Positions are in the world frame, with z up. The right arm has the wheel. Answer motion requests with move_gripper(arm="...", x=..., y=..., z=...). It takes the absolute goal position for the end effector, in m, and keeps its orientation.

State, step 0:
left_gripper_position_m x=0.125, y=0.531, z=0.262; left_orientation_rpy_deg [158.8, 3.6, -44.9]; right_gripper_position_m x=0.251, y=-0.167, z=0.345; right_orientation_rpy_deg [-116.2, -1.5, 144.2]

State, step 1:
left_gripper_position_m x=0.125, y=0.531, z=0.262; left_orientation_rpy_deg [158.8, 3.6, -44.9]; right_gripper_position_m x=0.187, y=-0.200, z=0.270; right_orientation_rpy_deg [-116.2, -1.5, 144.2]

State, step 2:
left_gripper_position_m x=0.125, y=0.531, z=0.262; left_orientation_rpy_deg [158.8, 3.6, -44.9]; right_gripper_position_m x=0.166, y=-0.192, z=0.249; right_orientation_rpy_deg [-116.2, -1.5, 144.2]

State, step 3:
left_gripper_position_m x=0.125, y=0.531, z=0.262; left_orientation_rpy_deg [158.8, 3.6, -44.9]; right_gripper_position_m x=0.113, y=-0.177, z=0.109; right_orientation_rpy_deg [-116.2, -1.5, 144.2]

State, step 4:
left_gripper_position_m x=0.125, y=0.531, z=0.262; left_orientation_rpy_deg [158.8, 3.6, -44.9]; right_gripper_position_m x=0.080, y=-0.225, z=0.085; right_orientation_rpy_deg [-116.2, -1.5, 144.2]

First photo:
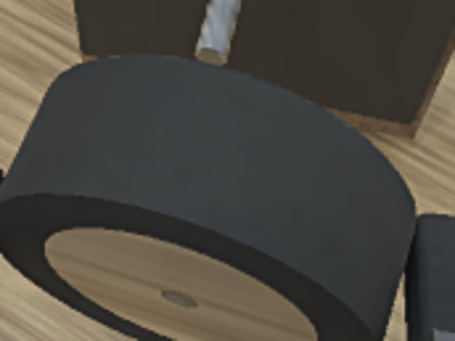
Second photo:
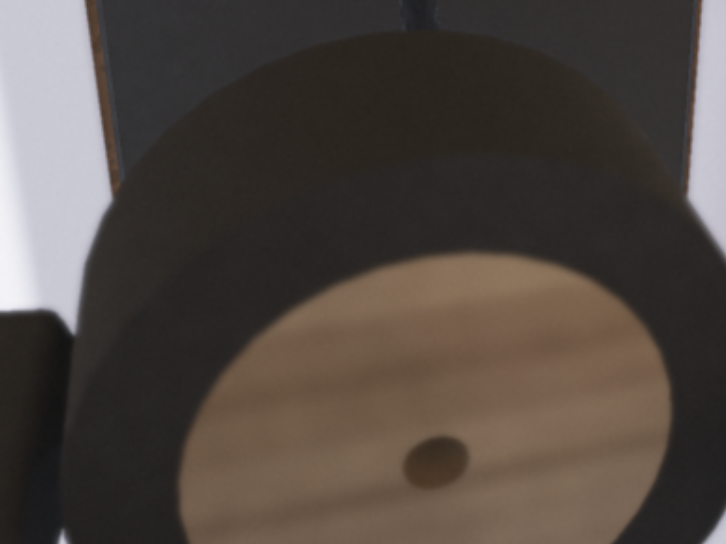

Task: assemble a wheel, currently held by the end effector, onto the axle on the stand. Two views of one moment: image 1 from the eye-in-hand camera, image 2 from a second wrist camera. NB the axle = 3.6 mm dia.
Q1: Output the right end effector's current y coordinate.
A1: -0.225 m
